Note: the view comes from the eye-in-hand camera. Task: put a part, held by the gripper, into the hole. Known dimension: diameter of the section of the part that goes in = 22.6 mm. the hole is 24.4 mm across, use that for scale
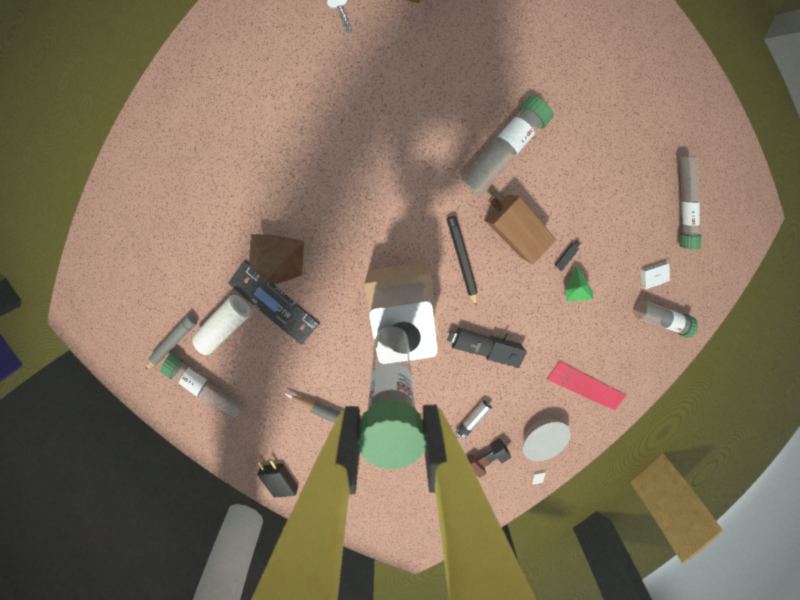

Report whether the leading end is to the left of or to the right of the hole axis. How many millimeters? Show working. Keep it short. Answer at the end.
Leading end at [391, 341], hole at [403, 338]
Gap along the axis ≈ 5.1 mm
Pushed straight in, it lands at [391, 338]
Its miss has a component of 12.1 px to the left
Scale that way ≈ 1.46 px/mm
Offset = 12.1 / 1.46 = 8.3 mm
Final answer: 8.3 mm left
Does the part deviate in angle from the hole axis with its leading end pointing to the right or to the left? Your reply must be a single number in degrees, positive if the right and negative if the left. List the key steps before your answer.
Leading end at [391, 341]
50 mm back along its center line: [391, 380]
If it were straight, that would be at [391, 380]
The difference has a component of 0.0 px to the left
At about 1.85 px/mm, that's 0.0 / 1.85 = 0.0 mm
Its tail end leans asin(0.0 / 50) = 0° that way
Final answer: 0
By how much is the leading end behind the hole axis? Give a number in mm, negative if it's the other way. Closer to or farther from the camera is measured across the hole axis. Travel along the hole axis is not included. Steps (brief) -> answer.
Leading end at [391, 341], hole at [403, 338]
Gap along the axis ≈ 5.1 mm
Pushed straight in, it lands at [391, 338]
Its miss has a component of 0.6 px toward the viewer
Scale that way ≈ 1.33 px/mm
Offset = 0.6 / 1.33 = 0.5 mm
Final answer: -0.5
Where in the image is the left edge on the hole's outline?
[385, 338]
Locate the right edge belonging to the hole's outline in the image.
[421, 337]
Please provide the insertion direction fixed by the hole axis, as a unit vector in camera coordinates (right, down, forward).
[-0.01, -0.33, 0.95]
